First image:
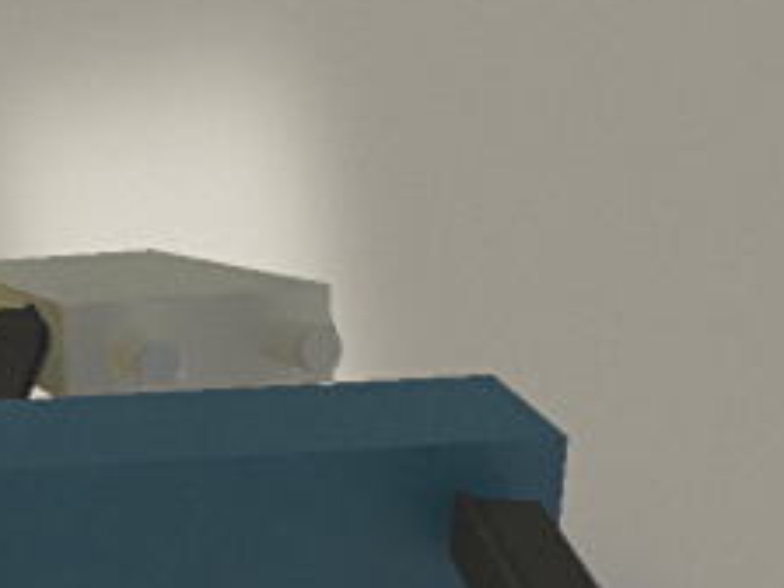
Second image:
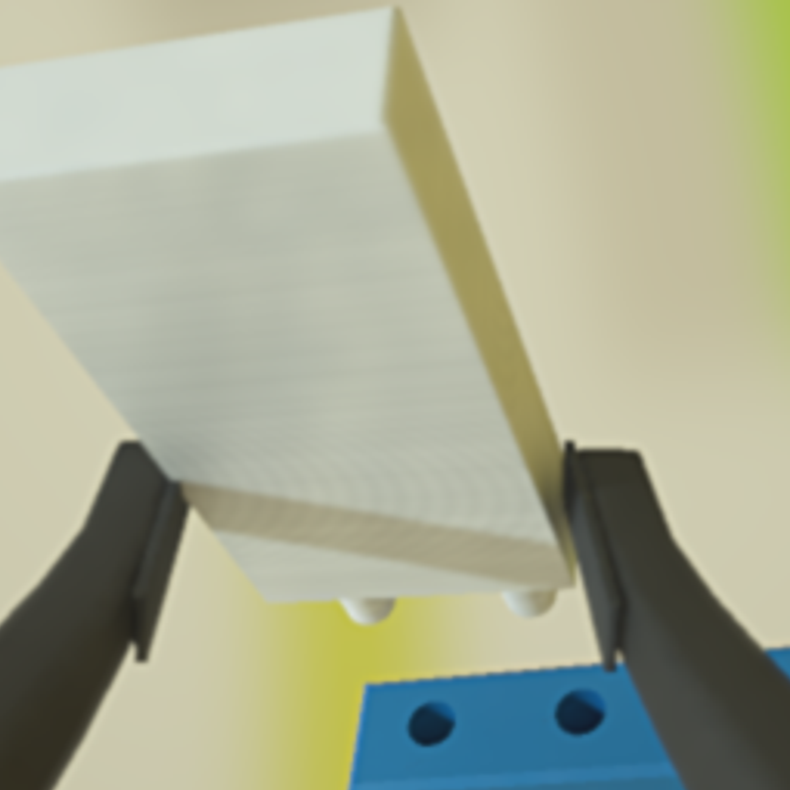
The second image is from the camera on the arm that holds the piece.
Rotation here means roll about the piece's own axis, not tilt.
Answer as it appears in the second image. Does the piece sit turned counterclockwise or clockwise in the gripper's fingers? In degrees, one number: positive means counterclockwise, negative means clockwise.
-4
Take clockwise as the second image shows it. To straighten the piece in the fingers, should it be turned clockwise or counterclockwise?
counterclockwise
